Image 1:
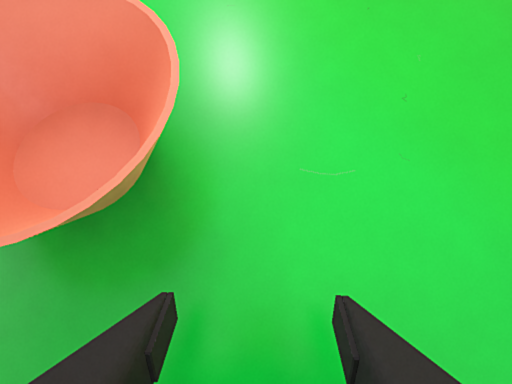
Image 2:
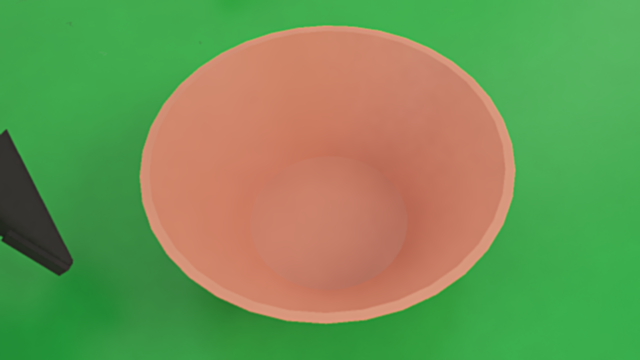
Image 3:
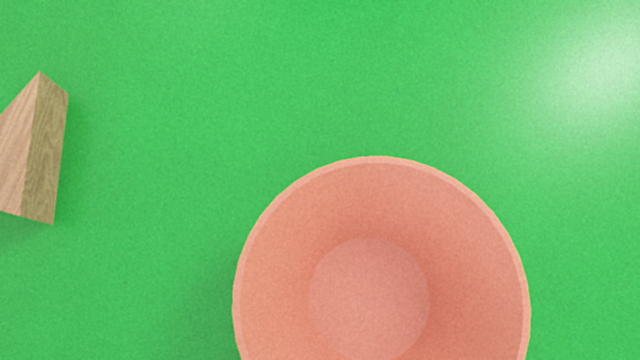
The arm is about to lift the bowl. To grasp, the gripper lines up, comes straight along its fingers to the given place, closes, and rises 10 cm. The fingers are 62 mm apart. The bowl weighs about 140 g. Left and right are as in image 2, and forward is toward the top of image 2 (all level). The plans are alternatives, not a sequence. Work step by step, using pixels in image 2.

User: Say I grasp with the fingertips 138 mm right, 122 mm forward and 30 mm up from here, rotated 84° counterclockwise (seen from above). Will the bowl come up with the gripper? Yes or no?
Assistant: Open fingertips: [308, 30] and [435, 70]
Their height above the table: 57 mm
Way in: a finger hits the bowl at [297, 34].
Answer: No

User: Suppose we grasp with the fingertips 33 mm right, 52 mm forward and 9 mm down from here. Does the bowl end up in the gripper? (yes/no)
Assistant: Open fingertips: [91, 295] and [168, 179]
Their height above the table: 18 mm
Way in: clear.
Between the pads: nothing. They close 16 mm to the side of it.
Answer: no
